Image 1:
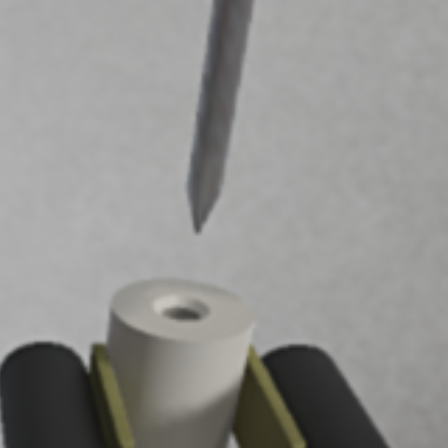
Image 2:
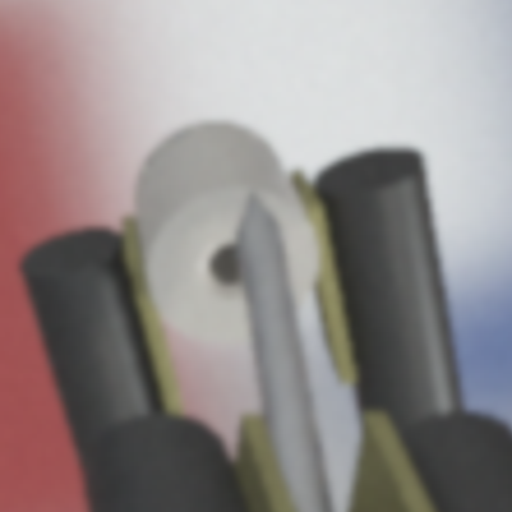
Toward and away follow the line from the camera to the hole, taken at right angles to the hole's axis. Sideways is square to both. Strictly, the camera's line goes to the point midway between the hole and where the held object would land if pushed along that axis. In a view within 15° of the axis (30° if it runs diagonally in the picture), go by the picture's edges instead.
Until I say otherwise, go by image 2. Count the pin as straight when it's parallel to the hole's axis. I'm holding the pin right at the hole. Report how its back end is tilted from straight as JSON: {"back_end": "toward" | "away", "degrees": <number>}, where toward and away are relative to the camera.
{"back_end": "away", "degrees": 13}
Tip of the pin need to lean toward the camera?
No
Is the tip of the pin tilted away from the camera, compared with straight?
No
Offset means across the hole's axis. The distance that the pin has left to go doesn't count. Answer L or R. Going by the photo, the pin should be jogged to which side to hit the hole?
L
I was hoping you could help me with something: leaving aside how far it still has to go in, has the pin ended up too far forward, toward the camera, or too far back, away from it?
forward
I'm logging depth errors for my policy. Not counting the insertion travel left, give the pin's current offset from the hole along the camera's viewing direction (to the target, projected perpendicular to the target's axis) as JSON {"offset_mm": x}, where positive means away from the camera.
{"offset_mm": -9.7}
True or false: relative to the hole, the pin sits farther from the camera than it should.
False
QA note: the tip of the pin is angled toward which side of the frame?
Right
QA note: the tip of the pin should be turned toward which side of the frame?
Left
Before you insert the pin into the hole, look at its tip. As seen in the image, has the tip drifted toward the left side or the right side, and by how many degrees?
The right side, 6 degrees
